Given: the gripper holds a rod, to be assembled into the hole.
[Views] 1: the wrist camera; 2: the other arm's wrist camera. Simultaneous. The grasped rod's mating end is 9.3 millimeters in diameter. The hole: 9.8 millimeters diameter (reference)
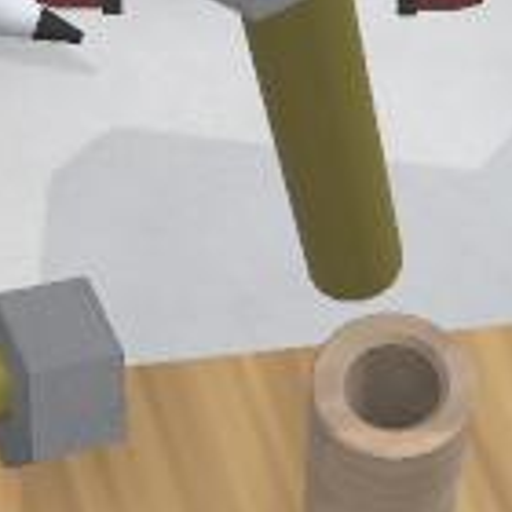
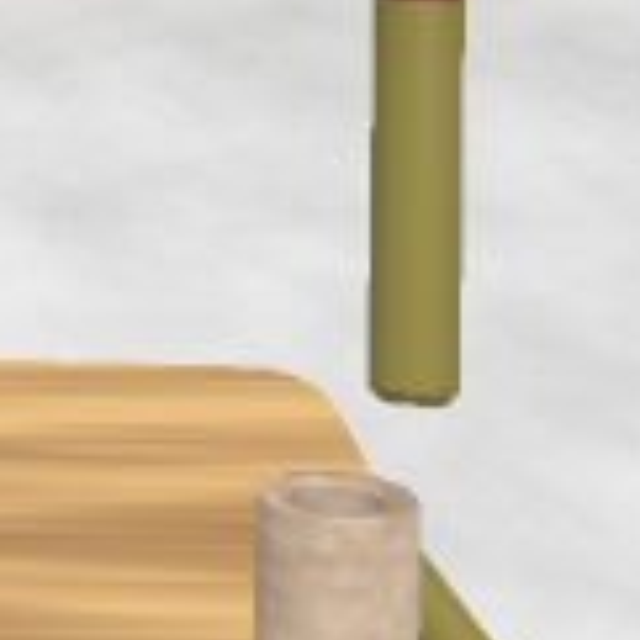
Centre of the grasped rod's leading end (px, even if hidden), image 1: (356,268)
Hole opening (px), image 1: (392,382)
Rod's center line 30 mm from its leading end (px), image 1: (313,79)
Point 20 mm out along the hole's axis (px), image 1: (404,273)
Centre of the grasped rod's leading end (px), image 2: (413,402)
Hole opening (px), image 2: (338,492)
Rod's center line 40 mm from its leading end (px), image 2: (418,21)
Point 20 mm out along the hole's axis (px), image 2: (342,302)
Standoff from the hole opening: 9.0 mm
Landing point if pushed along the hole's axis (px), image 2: (411,488)
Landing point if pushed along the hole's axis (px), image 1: (353,317)
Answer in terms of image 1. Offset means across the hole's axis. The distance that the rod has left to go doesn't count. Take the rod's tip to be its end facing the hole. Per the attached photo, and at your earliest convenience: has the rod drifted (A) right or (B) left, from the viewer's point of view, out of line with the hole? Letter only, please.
B
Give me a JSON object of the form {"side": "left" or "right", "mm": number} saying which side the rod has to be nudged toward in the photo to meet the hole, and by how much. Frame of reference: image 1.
{"side": "right", "mm": 4.5}
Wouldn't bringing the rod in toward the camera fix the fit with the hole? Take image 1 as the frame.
Yes
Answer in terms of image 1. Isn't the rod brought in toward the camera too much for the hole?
No
